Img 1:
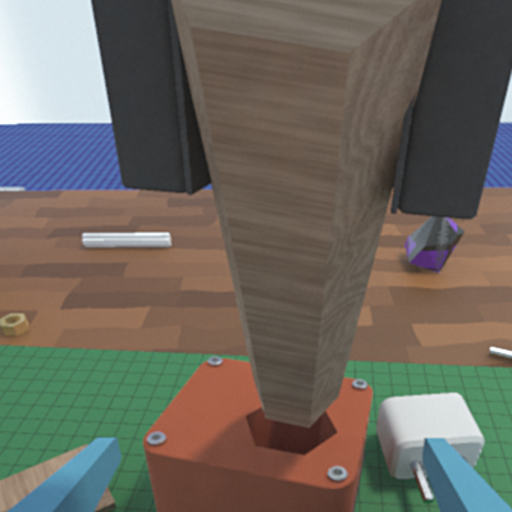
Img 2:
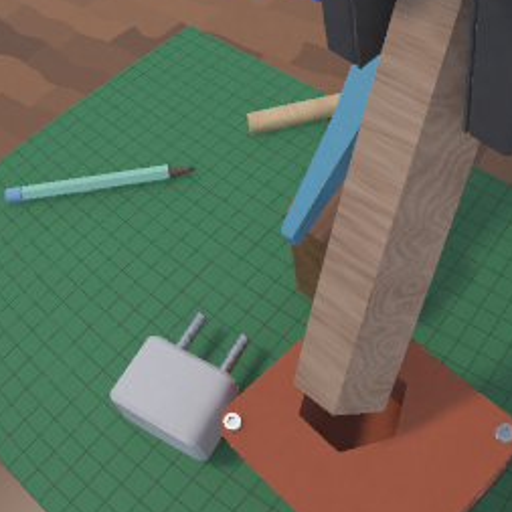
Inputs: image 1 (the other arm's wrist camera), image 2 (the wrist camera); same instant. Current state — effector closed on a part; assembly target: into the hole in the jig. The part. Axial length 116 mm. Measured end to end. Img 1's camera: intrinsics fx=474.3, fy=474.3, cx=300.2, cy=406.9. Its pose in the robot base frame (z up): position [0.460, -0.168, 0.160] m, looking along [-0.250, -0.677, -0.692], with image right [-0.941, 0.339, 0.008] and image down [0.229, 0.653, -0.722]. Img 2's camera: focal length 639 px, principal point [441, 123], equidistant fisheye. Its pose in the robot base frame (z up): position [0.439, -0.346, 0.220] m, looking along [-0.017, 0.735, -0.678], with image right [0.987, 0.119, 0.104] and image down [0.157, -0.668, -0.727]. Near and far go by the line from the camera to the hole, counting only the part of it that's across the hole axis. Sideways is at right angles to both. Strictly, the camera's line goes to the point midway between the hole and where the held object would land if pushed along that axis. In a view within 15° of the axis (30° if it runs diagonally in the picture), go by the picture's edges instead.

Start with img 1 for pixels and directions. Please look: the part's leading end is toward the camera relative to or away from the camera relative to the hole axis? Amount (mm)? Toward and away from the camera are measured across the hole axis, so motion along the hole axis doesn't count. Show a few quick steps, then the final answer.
Img 1: tip at [295, 387], hole at [290, 424]
Img 2: tip at [343, 380], hole at [352, 399]
Let g be the gap along the axis, d the offset away from img 1's camera, and s the offset to the right in img 1
s ≈ 1.2 mm
In img 1 it looks 11.9 mm out along the axis: 0.78 g + 0.62 d = 11.9
In img 2 it looks 5.7 mm out along the axis: 0.3 g - 0.61 d + 0.73 s = 5.7
Solving: g = 15.5 mm, d = -0.3 mm
=> toward, 0.3 mm
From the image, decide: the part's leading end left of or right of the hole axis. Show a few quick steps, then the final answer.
Tip at [295, 387], hole at [290, 424]
Gap along the axis ≈ 15.5 mm
Pushed straight in, it lands at [294, 424]
Its miss has a component of 3.6 px right
Scale that way ≈ 2.89 px/mm
Offset = 3.6 / 2.89 = 1.2 mm
=> right
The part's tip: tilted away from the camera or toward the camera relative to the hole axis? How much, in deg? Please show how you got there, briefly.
If it were straight, the part would be seen about 56° from end-on
It's seen about 21° from end-on
Its tail end leans 56 - 21 = 35° toward the camera, so its tip points away from the camera
=> away, 35°
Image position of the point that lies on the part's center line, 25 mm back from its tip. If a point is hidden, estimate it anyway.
[296, 355]
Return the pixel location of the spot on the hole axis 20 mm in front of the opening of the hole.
[292, 375]
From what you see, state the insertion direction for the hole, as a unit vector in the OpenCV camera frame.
[-0.04, 0.80, 0.59]
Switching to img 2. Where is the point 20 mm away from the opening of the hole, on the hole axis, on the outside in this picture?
[345, 378]
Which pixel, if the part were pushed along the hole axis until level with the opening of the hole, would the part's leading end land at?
[349, 397]
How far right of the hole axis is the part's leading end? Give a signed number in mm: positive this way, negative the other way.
-0.6
